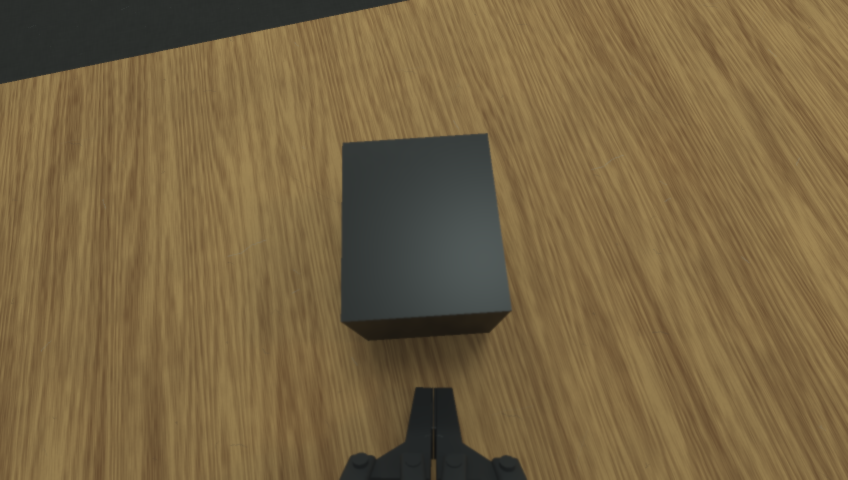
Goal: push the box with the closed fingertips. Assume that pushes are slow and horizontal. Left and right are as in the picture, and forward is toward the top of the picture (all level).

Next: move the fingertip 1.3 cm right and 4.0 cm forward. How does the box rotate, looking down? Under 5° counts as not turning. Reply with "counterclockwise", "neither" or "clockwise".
counterclockwise
